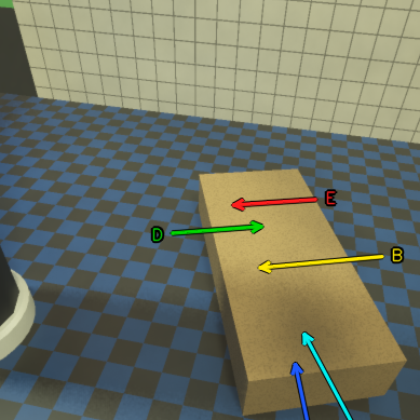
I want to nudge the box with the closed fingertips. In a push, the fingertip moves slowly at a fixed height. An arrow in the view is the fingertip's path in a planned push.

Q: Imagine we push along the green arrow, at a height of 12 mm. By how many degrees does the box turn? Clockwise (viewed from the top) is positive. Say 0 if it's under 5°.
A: 26
